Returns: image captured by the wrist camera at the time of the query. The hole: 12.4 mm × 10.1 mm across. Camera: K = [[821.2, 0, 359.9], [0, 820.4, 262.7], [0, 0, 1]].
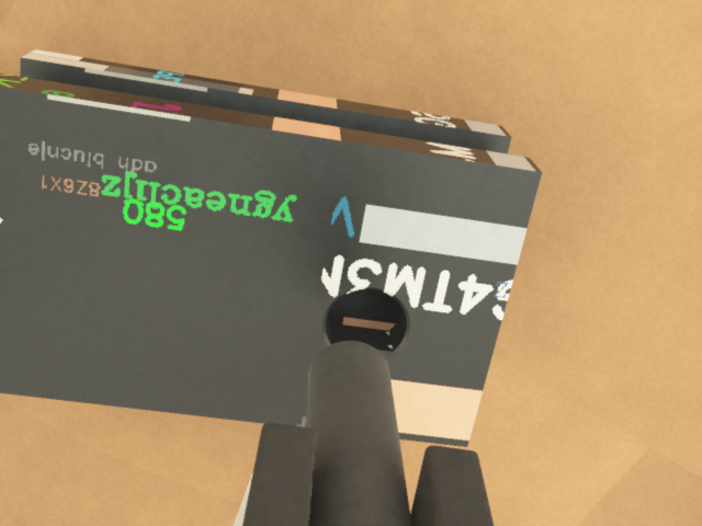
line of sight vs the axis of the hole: 28 degrees
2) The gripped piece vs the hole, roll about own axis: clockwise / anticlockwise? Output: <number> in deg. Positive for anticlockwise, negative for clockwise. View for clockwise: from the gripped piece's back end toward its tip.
+1
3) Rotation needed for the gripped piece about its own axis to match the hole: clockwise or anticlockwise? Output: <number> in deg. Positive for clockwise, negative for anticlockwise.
+1
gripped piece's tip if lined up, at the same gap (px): (373, 382)
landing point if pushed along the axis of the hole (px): (345, 322)
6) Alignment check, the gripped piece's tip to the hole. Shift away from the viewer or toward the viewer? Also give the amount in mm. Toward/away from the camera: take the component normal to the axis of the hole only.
away, 1.2 mm
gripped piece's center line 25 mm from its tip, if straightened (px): (358, 501)
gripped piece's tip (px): (349, 376)
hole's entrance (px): (366, 327)
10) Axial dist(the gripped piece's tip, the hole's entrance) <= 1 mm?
no
